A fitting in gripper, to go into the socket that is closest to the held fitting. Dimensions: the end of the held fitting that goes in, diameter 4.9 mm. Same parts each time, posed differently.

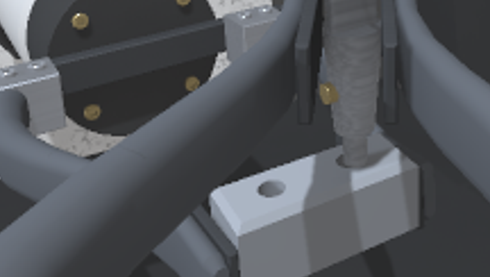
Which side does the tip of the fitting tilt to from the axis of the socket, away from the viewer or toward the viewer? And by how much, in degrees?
0.3 degrees toward

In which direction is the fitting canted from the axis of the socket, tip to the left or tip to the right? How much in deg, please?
0.3 degrees right

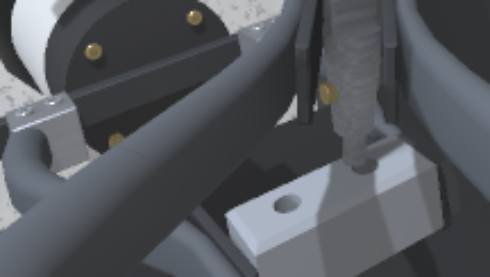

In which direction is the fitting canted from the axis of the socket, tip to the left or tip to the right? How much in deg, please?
6.8 degrees left

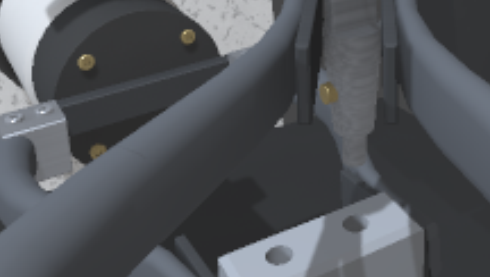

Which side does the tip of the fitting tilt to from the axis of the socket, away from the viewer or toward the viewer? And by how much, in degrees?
0.0 degrees

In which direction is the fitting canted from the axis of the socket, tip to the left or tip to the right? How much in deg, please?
0.0 degrees
